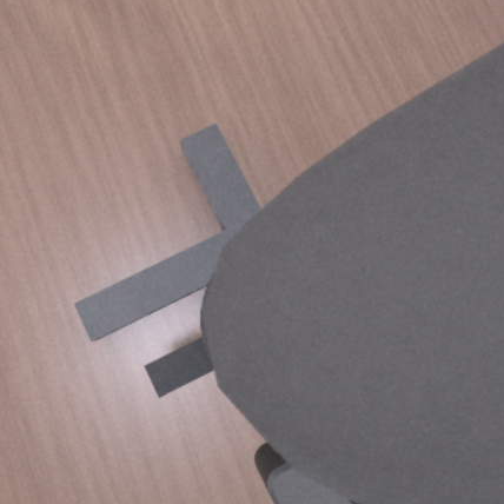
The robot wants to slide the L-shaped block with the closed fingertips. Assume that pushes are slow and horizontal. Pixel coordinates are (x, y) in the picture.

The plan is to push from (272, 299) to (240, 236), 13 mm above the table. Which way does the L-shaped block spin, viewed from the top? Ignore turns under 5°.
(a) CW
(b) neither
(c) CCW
c
